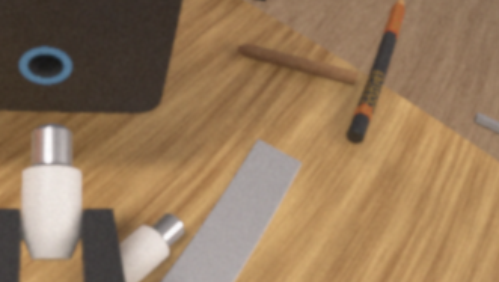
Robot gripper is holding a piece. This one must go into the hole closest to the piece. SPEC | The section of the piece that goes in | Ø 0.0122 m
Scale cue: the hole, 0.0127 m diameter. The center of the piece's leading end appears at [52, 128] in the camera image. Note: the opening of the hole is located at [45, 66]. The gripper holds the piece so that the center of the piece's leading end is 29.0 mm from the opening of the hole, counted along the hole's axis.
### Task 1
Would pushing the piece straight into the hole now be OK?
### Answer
Not yet. Swing the piece's rear end 17.8 degrees towards the camera, pivoting on its leading end. Move the piece 2.8 mm left and 3.5 mm away from the camera. Then guide it straight in.
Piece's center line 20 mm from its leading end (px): [51, 193]
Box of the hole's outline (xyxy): [27, 53, 64, 78]
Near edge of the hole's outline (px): [46, 53]
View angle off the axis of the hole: 46.8 degrees
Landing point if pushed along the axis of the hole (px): [54, 59]
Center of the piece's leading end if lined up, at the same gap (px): [42, 134]
